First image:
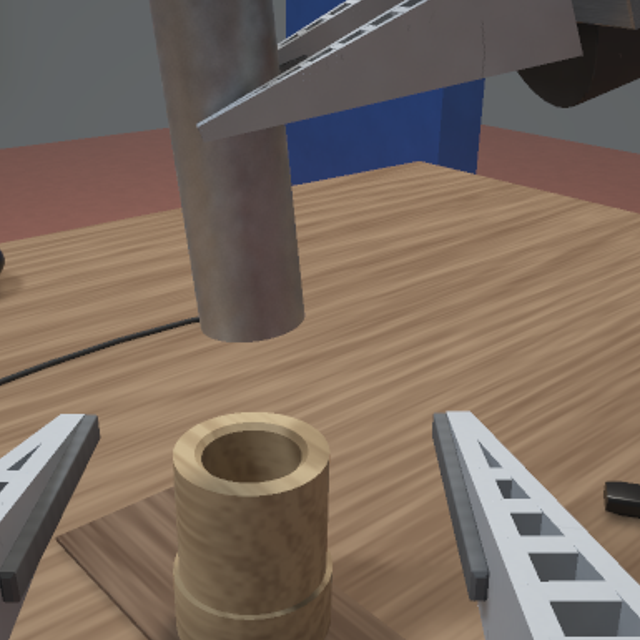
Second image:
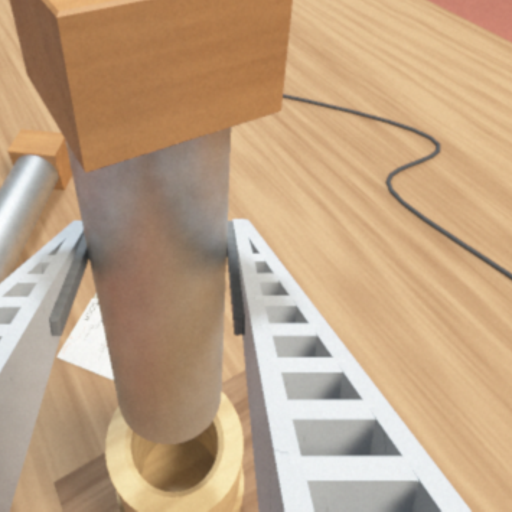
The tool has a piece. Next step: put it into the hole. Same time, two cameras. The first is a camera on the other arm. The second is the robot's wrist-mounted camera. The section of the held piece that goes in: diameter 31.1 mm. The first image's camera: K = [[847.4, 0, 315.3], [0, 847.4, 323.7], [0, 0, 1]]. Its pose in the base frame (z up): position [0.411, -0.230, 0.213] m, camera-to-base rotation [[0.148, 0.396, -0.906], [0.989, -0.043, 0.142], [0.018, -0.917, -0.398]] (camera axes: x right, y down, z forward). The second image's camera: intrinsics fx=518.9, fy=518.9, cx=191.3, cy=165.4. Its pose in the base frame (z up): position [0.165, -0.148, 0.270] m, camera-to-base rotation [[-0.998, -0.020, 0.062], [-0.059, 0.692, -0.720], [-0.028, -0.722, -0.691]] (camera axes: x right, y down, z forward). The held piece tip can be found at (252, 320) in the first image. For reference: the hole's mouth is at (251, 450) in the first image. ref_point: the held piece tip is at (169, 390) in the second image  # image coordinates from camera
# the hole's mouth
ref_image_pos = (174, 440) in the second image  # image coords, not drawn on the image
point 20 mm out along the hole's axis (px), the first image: (250, 394)
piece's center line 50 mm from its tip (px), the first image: (231, 153)
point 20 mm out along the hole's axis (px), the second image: (171, 418)
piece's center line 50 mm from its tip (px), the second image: (161, 281)
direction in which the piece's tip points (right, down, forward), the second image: [0.02, 0.79, 0.61]
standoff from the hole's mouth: 44.5 mm
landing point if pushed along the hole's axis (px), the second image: (176, 443)
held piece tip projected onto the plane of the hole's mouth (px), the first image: (254, 448)
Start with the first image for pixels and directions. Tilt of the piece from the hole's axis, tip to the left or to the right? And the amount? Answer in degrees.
right, 6 degrees
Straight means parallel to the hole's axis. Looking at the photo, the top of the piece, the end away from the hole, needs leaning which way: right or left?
right
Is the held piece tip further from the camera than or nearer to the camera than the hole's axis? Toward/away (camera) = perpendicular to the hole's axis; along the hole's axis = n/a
further
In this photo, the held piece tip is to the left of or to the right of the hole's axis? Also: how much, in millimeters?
right, 0.9 mm
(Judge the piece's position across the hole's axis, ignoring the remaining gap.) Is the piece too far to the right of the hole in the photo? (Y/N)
Y
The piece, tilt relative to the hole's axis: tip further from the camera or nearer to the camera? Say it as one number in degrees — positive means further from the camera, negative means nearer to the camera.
0
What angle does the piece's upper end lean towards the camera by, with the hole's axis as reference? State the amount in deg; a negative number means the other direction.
0
